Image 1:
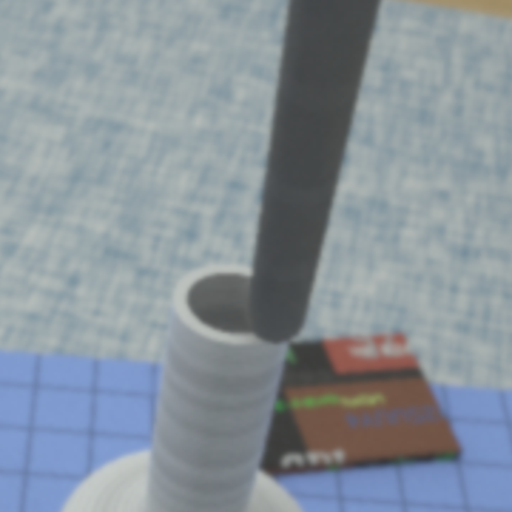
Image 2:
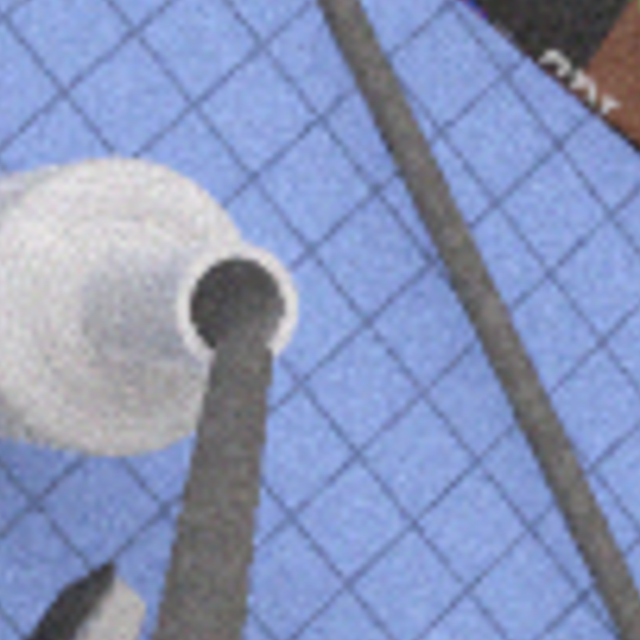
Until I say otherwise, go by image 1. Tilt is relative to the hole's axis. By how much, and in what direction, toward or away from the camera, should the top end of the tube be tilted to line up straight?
24° away from the camera
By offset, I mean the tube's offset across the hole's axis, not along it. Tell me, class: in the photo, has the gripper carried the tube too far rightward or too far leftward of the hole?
It has carried it too far rightward.
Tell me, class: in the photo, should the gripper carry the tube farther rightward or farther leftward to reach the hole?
It should carry it farther leftward.
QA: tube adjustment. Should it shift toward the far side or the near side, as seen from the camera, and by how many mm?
Far side, 2.4 mm
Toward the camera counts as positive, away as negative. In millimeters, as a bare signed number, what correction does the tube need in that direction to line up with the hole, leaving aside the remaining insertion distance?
-2.4
